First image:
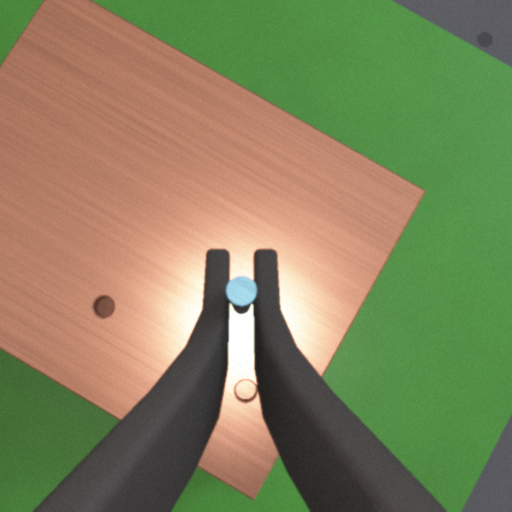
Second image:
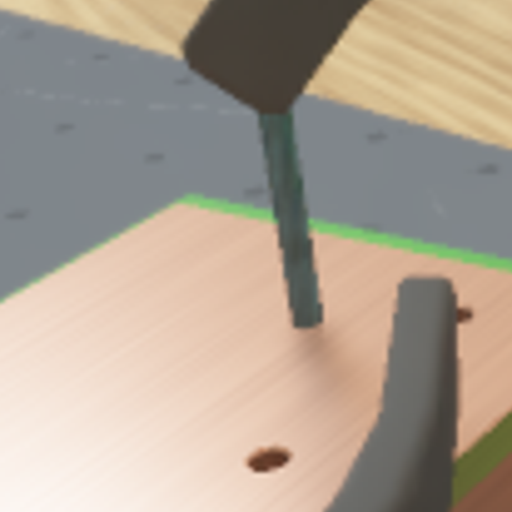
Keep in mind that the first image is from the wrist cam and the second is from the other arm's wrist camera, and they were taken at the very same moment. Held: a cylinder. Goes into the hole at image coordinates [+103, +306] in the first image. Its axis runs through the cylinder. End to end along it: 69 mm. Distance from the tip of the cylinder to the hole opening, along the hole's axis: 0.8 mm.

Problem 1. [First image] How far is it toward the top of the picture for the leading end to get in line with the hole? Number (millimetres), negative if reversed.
-0.3
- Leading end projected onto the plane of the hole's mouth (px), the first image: (241, 305)
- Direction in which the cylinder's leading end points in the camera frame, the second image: [0.07, 0.90, 0.42]
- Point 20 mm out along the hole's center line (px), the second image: (241, 306)
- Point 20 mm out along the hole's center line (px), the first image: (85, 303)
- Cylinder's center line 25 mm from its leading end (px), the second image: (280, 147)
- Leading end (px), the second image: (308, 321)
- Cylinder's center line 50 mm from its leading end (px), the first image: (241, 296)
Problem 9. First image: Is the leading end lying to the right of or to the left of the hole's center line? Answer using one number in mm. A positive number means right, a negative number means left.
32.0
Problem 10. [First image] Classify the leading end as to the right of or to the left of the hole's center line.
Right
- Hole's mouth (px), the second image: (268, 458)
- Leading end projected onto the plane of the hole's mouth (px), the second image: (308, 327)
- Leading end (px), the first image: (241, 305)
